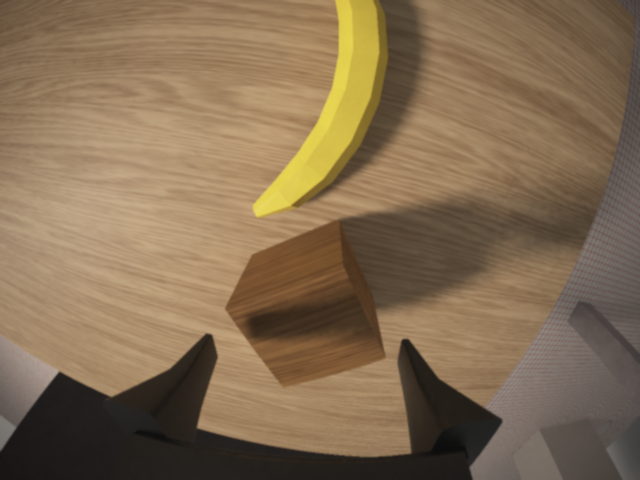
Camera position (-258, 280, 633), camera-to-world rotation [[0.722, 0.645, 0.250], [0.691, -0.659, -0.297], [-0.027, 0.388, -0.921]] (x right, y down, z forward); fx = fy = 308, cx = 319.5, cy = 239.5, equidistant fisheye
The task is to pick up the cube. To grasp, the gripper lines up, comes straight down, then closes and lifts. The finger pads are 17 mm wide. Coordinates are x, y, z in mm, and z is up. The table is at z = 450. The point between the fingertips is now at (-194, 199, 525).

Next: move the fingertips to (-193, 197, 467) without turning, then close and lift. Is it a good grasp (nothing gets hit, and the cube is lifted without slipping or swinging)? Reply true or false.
true

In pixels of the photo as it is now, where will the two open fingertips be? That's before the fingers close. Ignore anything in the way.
(243, 288) and (382, 291)

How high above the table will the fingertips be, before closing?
17 mm
